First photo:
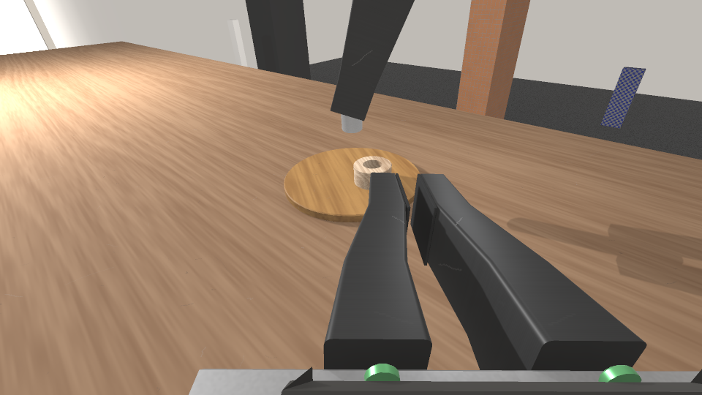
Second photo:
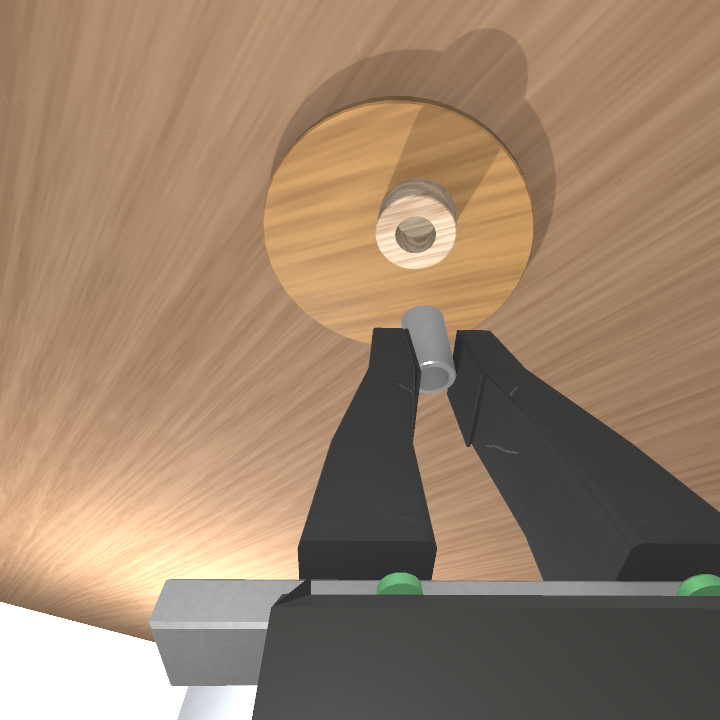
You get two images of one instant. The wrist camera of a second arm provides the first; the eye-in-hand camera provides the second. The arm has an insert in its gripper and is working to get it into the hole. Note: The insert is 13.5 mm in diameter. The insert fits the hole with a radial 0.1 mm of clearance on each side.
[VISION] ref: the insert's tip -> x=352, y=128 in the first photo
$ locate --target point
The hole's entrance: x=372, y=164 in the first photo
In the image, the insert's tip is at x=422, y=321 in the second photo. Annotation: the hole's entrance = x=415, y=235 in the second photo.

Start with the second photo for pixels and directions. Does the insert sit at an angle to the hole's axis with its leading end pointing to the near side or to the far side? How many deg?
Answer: 0°

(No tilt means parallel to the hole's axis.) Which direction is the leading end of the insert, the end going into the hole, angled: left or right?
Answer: left

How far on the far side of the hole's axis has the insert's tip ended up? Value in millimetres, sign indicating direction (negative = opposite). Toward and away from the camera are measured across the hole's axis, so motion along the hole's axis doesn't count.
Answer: +13.6

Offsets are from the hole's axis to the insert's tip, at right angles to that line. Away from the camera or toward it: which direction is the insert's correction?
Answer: Toward the camera.

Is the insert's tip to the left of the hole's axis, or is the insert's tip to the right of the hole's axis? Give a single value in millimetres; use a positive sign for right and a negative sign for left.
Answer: +3.9

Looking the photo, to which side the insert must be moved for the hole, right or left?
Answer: Left
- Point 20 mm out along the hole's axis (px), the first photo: x=372, y=137
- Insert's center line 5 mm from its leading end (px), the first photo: x=351, y=121
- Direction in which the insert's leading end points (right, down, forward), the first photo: [0.05, 0.76, 0.65]
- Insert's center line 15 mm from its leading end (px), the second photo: x=427, y=356
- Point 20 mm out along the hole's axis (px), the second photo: x=412, y=268
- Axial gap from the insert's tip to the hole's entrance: 29.0 mm
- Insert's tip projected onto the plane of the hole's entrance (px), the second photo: x=424, y=269
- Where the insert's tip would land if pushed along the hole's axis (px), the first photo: x=353, y=167
